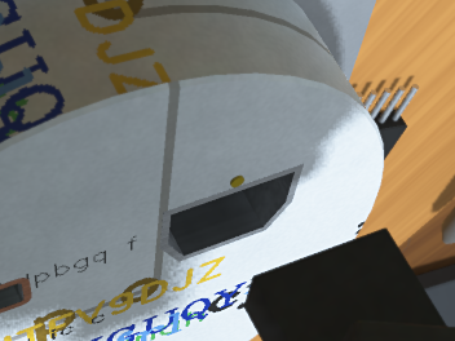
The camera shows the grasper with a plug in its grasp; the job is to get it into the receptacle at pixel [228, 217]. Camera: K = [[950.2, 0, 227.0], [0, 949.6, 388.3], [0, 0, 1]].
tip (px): (309, 275)
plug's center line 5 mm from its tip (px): (328, 309)
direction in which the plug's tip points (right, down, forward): [-0.44, -0.85, 0.30]
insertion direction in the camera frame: [-0.44, -0.85, 0.30]
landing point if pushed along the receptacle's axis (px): (241, 157)
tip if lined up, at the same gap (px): (289, 327)
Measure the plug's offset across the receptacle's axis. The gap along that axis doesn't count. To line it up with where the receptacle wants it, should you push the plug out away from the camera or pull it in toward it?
Push out
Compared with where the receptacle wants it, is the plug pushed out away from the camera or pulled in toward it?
Pulled in
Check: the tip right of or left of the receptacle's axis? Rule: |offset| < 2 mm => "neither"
right
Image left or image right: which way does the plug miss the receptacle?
Image right
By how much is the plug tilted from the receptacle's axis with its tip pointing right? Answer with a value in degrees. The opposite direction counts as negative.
0
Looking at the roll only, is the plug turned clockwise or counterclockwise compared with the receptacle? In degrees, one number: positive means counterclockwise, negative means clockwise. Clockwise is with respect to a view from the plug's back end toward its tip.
-1
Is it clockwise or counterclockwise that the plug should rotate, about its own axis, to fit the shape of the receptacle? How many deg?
counterclockwise, 1°
